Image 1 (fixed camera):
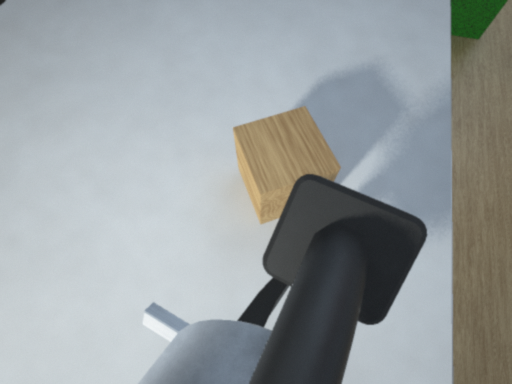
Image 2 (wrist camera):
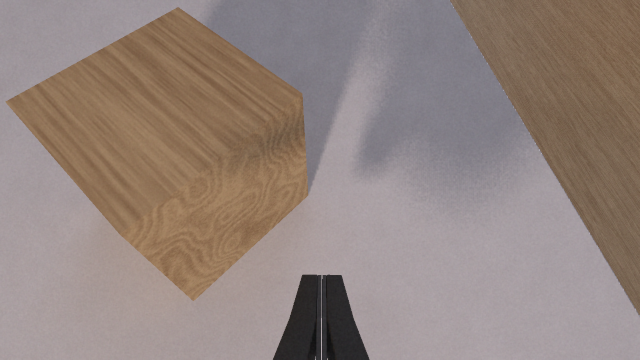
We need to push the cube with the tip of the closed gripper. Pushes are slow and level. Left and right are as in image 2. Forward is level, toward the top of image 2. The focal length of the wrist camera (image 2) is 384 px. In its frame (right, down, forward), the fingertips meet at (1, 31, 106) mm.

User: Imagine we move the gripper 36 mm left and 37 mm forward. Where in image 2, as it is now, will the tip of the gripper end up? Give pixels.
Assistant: (211, 179)

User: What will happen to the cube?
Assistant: It slides along with almost no turn.
